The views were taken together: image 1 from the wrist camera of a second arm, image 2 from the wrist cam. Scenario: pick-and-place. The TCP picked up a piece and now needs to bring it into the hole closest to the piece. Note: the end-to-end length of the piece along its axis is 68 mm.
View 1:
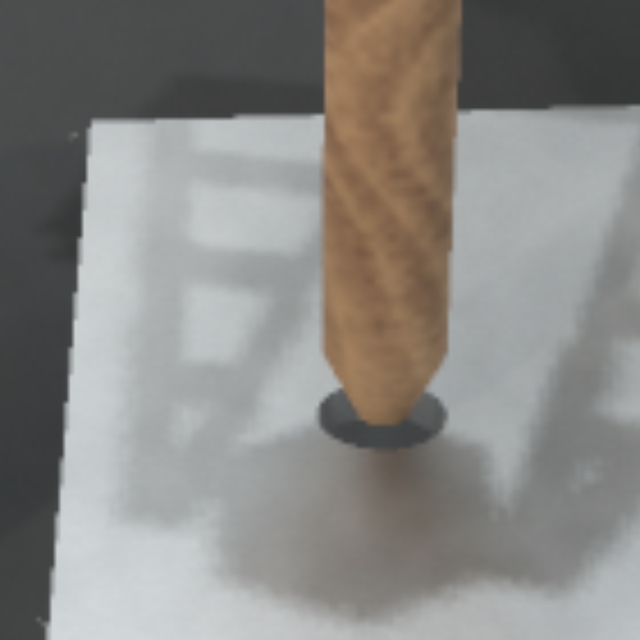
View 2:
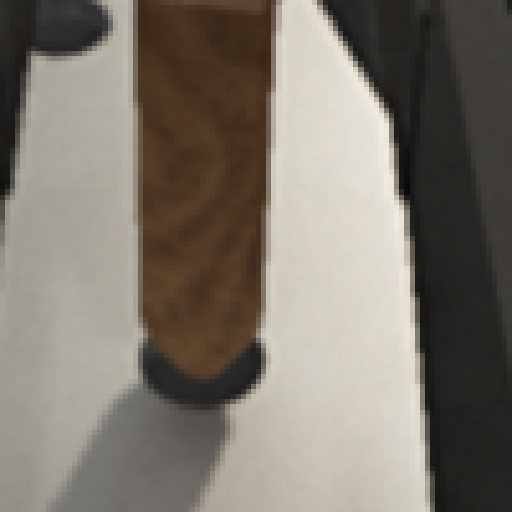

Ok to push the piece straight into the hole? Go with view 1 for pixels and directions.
Yes. It's lined up and straight, so push it straight in.
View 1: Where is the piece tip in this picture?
[383, 412]
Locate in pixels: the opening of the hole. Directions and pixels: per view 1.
[381, 414]
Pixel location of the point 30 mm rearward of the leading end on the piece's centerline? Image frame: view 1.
[390, 83]
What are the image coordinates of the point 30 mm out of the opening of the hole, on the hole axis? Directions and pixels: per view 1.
[388, 85]
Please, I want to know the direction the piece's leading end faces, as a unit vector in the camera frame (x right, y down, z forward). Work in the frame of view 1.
[0.02, 0.87, 0.50]
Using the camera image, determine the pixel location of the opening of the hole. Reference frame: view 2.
[202, 359]
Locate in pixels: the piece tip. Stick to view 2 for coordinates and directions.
[201, 358]
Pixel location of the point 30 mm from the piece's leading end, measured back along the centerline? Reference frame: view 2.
[204, 107]
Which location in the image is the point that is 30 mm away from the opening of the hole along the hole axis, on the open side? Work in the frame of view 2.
[206, 109]
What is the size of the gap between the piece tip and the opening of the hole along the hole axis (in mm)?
0.2 mm
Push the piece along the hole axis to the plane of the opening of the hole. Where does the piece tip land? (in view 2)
[201, 360]
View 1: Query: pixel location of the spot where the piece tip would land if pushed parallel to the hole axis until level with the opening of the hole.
[383, 414]
